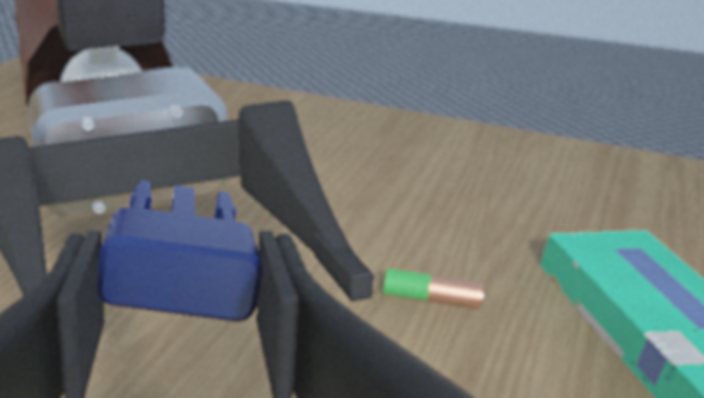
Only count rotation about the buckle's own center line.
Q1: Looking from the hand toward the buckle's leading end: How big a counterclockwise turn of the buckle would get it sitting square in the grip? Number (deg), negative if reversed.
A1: 8
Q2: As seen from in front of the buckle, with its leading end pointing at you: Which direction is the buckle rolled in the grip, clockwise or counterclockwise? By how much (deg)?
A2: 8 deg counterclockwise
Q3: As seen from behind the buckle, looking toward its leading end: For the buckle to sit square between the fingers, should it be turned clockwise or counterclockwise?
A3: Counterclockwise
